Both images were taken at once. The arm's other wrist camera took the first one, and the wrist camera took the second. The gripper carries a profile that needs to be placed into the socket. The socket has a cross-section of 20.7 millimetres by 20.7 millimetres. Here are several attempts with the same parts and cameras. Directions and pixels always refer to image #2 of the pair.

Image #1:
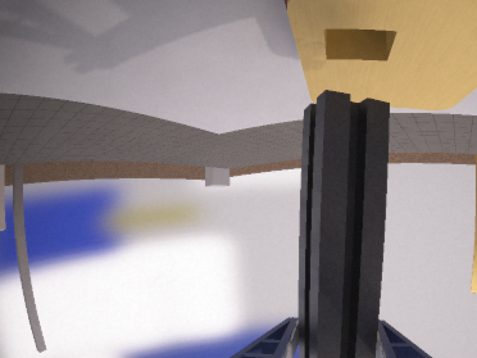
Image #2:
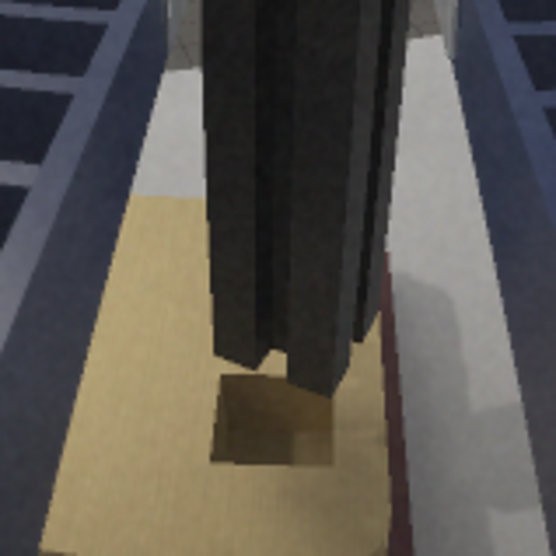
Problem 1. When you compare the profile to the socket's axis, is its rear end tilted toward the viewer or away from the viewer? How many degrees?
0°
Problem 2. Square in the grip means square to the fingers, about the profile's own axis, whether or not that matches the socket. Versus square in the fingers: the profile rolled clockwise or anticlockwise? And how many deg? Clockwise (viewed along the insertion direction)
23° clockwise
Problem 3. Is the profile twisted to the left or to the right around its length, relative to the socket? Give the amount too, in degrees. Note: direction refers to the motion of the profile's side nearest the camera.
23° left
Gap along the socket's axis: 20.5 mm

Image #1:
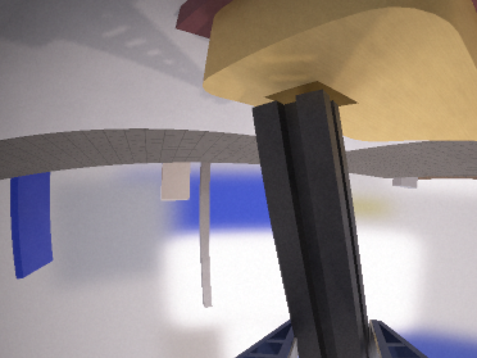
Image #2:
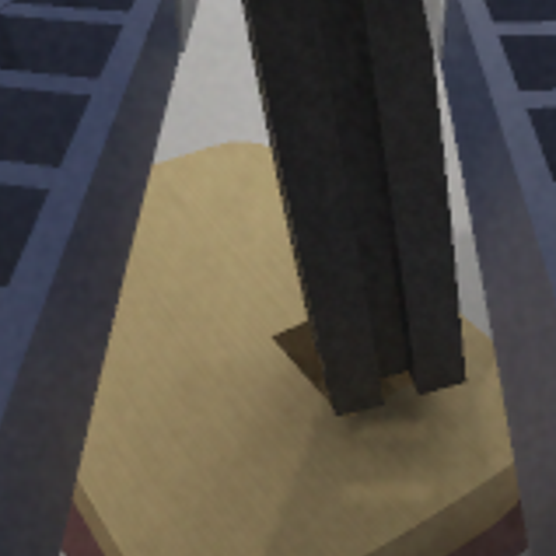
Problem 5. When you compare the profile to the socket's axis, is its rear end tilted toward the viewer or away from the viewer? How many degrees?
3° away
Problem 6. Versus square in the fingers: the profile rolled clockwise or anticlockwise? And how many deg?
11° anticlockwise
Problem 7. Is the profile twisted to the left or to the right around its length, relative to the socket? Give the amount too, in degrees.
23° left
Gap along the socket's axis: 3.7 mm
